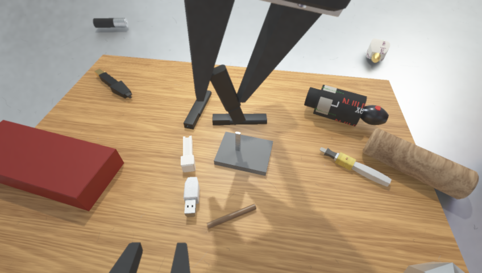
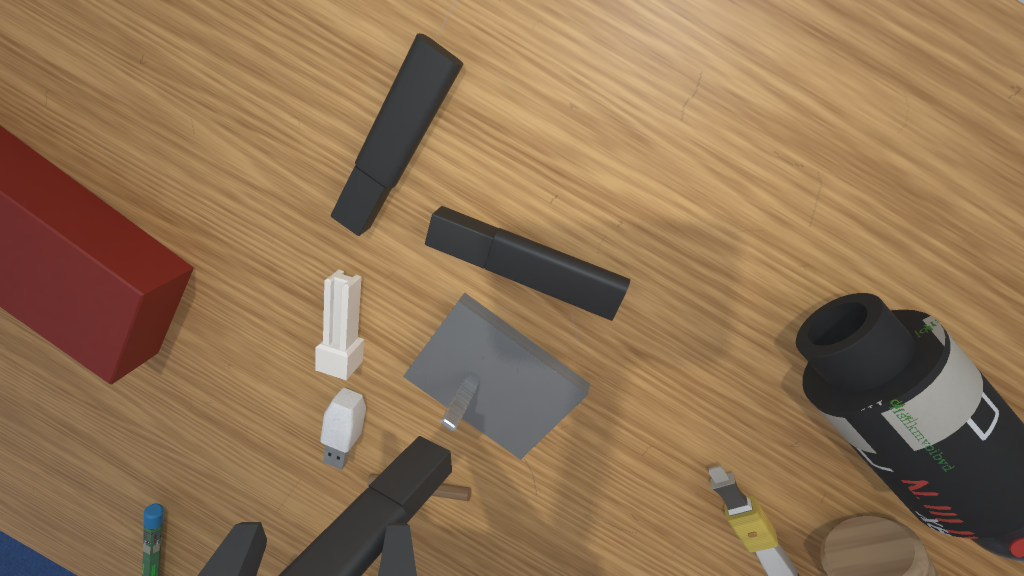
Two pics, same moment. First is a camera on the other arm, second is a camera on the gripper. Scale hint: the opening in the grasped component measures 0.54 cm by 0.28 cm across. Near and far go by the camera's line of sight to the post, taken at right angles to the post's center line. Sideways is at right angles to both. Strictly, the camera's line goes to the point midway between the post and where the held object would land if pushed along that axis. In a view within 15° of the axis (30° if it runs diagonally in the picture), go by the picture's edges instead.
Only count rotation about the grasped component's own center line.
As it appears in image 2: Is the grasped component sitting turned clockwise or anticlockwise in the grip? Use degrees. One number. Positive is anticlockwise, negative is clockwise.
+3
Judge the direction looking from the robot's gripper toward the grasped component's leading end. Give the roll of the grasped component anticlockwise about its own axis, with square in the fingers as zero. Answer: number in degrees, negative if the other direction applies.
+3
